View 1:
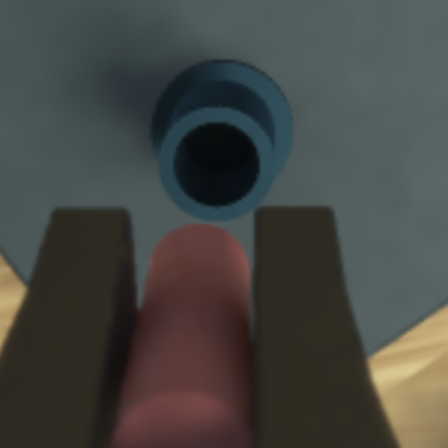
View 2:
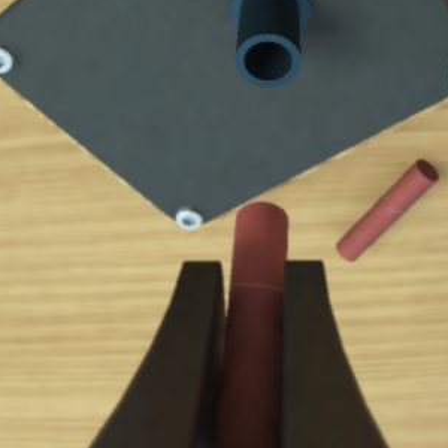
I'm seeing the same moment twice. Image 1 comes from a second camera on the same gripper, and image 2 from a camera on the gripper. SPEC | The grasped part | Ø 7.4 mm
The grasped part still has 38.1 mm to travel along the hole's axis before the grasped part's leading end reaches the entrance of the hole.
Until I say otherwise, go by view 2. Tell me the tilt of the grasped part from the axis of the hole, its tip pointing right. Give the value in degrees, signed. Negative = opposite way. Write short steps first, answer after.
Tip at (262, 219)
30 mm back along its center line: (250, 414)
If it were straight, that would be at (256, 412)
The difference has a component of 6.1 px left
At about 8.72 px/mm, that's 6.1 / 8.72 = 0.7 mm
Its rear end leans asin(0.7 / 30) = 1° that way, so its tip points right
Answer: 1

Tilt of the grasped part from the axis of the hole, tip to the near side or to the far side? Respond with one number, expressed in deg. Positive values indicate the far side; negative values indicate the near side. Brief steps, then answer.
Tip at (262, 219)
30 mm back along its center line: (250, 414)
If it were straight, that would be at (256, 412)
The difference has a component of 2.4 px to the far side
At about 4.1 px/mm, that's 2.4 / 4.1 = 0.6 mm
Its rear end leans asin(0.6 / 30) = 1° that way, so its tip points to the near side
Answer: -1
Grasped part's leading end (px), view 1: (198, 272)
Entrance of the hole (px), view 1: (216, 164)
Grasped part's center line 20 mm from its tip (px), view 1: (191, 356)
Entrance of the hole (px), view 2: (267, 61)
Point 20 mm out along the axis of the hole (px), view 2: (265, 135)
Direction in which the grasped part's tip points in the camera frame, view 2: [0.03, -0.77, 0.63]
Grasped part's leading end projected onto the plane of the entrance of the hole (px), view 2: (267, 61)
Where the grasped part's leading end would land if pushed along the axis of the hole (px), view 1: (216, 165)
